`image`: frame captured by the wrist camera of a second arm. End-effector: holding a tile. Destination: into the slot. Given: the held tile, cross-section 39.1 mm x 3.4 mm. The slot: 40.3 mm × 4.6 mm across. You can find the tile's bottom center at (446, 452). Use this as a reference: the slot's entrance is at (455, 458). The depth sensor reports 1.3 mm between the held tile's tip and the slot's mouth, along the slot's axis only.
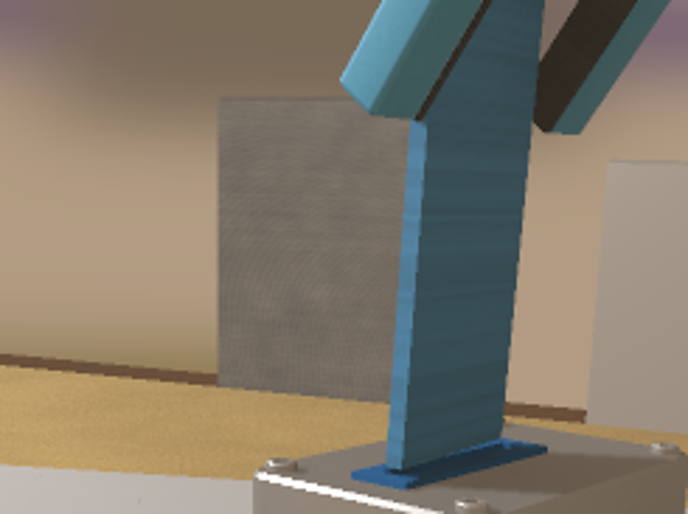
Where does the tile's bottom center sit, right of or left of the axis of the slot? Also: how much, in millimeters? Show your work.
Bottom at (446, 452), slot at (455, 458)
Gap along the axis ≈ 1.3 mm
Pushed straight in, it lands at (446, 458)
Its miss has a component of 8.6 px left
Scale that way ≈ 5.21 px/mm
Offset = 8.6 / 5.21 = 1.7 mm
Final answer: 1.7 mm left
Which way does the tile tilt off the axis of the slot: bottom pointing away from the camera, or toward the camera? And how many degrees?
1° away
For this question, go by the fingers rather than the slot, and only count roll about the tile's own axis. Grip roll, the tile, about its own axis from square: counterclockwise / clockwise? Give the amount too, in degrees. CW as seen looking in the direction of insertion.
6° counterclockwise
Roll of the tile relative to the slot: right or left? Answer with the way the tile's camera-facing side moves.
right
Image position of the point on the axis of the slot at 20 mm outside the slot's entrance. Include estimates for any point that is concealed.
(460, 353)
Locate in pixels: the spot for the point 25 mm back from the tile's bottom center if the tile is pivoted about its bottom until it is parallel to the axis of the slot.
(453, 319)
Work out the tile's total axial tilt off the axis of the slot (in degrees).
2
